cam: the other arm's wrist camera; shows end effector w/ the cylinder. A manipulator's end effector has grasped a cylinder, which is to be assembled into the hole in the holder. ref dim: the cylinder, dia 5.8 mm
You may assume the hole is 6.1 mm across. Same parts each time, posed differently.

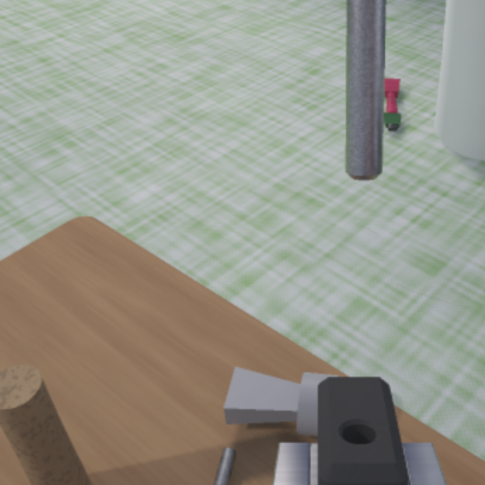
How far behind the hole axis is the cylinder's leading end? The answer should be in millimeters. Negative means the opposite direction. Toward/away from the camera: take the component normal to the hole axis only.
-0.1
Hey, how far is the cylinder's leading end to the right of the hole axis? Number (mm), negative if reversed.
-0.1
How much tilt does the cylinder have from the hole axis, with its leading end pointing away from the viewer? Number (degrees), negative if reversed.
0
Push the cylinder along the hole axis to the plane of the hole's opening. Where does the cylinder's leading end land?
(358, 431)
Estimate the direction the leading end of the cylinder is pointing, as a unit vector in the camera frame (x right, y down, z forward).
[0.01, 0.97, 0.25]

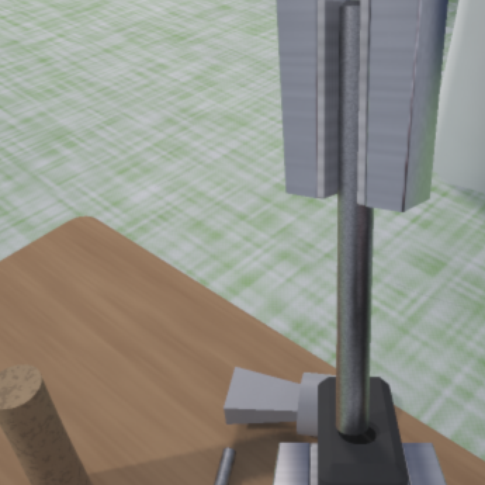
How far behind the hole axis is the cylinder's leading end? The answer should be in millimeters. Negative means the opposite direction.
+0.2
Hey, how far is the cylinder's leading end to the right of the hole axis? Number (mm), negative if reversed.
-1.2
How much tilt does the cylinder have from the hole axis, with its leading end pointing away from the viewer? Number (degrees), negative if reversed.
0
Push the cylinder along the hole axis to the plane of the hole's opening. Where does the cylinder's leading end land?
(352, 430)
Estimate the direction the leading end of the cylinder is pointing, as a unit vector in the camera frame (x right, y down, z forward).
[0.00, 0.97, 0.26]

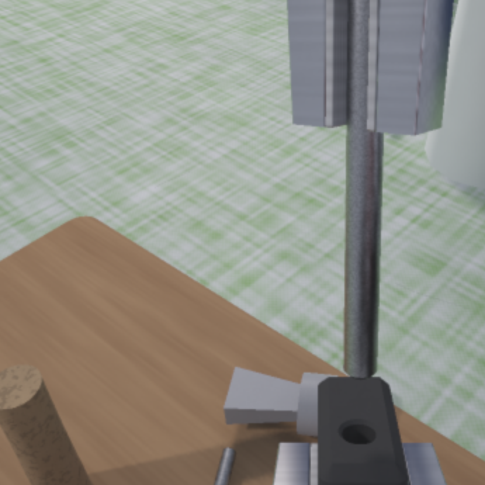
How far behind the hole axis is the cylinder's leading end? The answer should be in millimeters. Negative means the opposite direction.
0.0
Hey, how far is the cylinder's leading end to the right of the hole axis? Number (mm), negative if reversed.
0.0
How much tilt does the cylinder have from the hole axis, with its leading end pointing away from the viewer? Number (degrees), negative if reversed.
0
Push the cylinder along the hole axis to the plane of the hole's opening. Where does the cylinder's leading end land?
(359, 431)
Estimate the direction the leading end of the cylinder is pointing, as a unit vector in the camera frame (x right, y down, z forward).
[0.00, 0.97, 0.26]

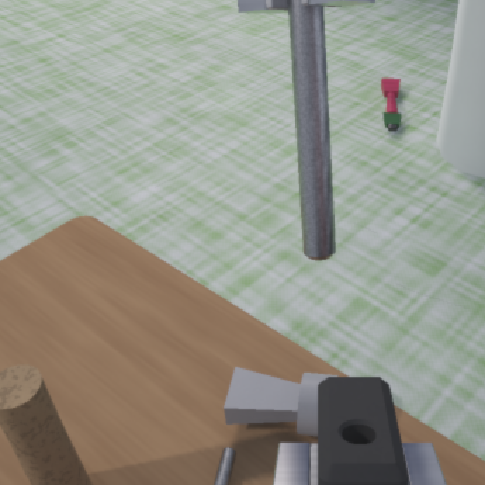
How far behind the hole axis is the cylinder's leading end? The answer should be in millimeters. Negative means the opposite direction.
+8.6
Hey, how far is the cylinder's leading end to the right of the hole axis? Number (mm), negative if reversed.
-7.2
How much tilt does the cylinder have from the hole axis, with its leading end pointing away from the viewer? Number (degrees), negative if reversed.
-2
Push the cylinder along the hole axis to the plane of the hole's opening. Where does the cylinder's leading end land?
(319, 402)
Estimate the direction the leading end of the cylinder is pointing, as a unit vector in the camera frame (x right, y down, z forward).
[0.06, 0.98, 0.21]

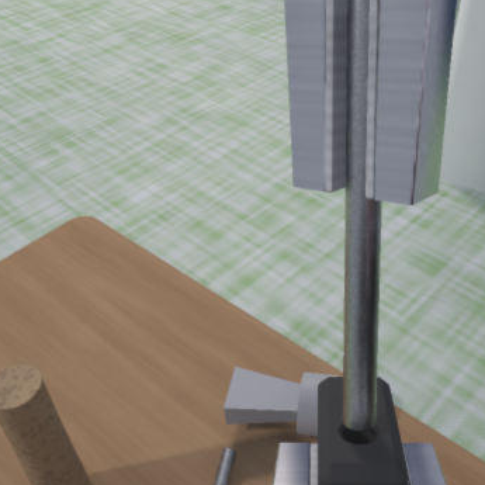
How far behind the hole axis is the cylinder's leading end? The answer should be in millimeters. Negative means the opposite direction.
0.0
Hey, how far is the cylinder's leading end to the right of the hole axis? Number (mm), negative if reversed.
0.0
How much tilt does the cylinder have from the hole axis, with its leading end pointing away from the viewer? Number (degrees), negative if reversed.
0
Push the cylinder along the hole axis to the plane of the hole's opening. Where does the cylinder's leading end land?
(359, 431)
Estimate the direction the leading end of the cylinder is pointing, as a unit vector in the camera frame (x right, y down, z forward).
[0.00, 0.97, 0.26]
